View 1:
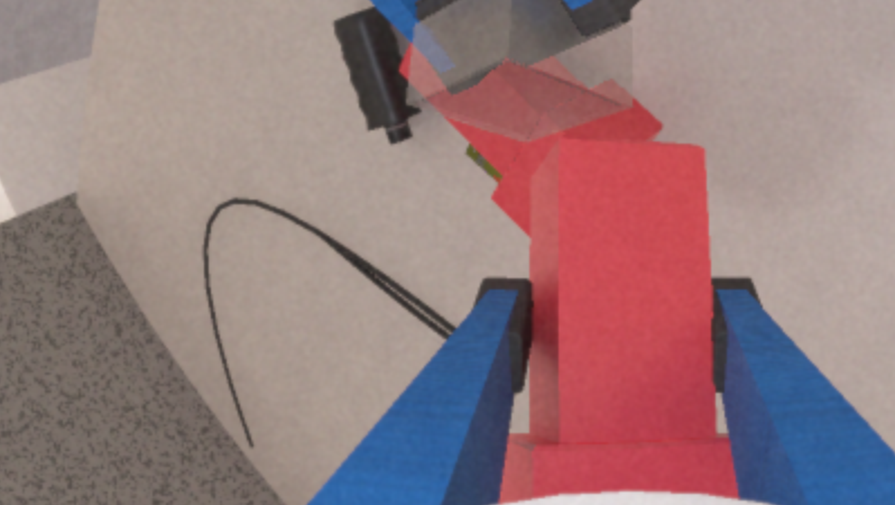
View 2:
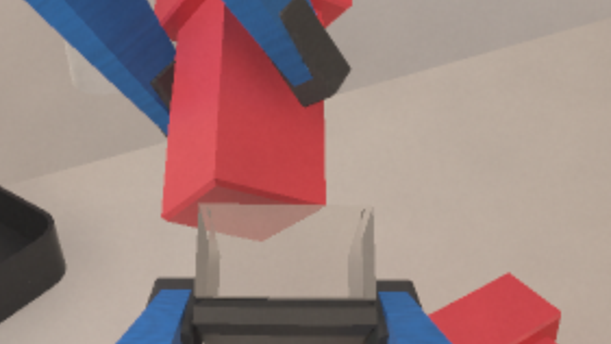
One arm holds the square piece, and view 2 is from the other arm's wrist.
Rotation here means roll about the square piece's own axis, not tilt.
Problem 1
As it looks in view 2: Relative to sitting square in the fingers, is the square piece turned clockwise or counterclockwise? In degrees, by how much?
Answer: Counterclockwise, 15.8 degrees
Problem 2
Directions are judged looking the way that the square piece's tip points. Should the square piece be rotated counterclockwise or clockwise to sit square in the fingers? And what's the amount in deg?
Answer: Counterclockwise, 15.8 degrees
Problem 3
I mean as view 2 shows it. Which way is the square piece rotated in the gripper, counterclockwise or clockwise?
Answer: Counterclockwise
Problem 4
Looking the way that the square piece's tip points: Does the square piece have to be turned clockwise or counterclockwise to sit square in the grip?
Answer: Counterclockwise
